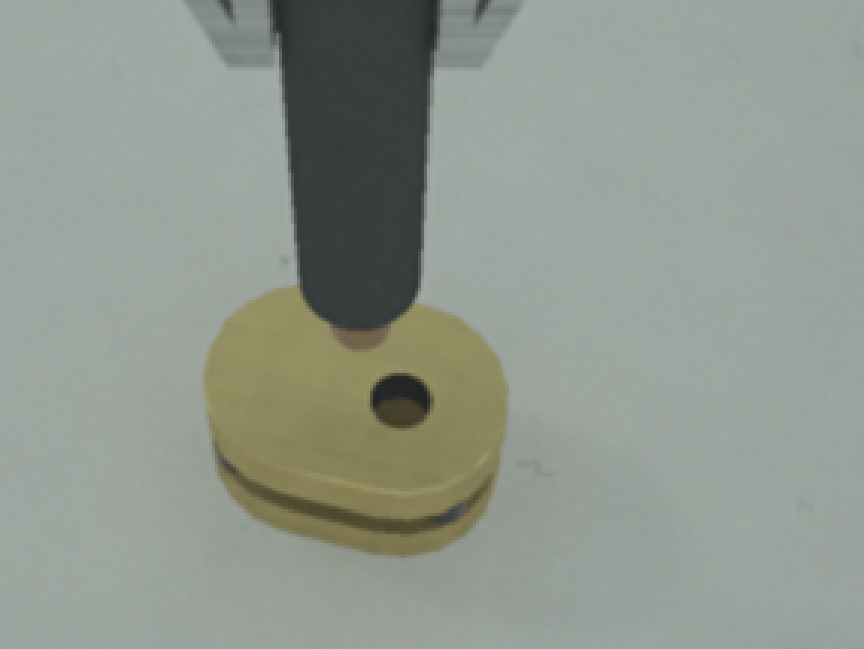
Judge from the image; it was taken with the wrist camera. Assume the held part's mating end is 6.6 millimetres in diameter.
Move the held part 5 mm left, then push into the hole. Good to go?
Not yet. That move goes the wrong way. Tilt the held part's upper end 4 deg to the far side, pivoting on its lower end. Shift the held part 5 mm right. Then push it straight in.

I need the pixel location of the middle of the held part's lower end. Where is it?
[360, 325]

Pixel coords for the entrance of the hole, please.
[401, 400]

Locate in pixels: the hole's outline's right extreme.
[432, 401]

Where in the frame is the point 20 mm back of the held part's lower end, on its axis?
[359, 222]

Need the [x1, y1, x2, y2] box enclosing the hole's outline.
[369, 372, 432, 428]

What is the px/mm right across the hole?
8.5

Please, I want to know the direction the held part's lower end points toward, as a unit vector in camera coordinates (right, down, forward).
[0.01, 0.64, 0.76]

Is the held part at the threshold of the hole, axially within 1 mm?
no

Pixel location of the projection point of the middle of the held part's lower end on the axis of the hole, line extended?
[404, 325]

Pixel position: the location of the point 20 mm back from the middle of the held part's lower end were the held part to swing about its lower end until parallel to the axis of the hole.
[361, 210]

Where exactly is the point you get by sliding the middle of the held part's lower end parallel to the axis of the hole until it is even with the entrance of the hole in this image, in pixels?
[360, 399]
